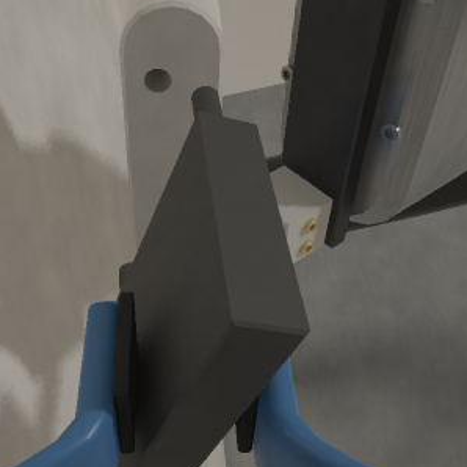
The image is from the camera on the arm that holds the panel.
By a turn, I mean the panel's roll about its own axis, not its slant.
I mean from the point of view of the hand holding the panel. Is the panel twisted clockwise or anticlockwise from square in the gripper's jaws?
Clockwise
